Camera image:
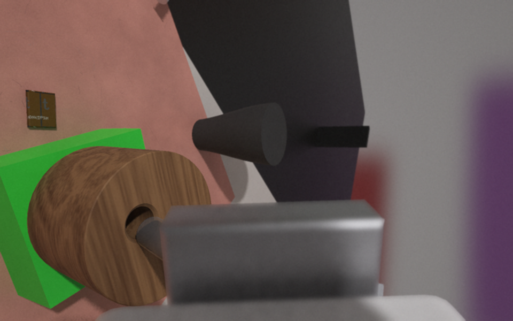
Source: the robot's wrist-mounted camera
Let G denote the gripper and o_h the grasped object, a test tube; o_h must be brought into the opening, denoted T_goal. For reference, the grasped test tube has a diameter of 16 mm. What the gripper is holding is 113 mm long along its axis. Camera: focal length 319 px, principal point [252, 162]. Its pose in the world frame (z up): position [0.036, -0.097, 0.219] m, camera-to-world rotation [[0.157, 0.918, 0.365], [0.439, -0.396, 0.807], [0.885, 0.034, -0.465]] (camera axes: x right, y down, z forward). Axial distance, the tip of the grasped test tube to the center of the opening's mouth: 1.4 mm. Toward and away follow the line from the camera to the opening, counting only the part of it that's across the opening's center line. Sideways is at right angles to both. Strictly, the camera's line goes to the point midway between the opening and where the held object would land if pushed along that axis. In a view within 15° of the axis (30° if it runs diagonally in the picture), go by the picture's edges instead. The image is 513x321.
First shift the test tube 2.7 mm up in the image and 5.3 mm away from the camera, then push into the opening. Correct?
Not yet. That move goes the wrong way. Swing the test tube's back end 8° up in the image and 6° away from the camera, pivoting on its tip. Move the test tube 2.7 mm up in the image and 5.3 mm toward the camera. Then push it straight in.

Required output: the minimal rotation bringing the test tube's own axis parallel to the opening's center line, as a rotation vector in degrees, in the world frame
[-10, -2, 0]

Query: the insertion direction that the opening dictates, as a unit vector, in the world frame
[0.01, 0.12, -0.99]

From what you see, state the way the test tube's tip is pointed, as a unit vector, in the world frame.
[-0.02, 0.29, -0.96]

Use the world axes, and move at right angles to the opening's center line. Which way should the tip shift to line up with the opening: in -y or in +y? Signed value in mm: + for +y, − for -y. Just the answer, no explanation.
-1.8

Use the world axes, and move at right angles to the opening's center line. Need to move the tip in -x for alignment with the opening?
Yes
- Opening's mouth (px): [142, 223]
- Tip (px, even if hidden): [150, 231]
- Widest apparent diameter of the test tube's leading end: 30 px
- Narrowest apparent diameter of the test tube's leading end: 23 px
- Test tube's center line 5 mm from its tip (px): [155, 234]
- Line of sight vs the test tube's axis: 36°
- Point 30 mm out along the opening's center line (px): [184, 235]
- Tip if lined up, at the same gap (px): [144, 223]
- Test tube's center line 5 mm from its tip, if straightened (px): [156, 233]
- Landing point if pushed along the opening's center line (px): [148, 230]
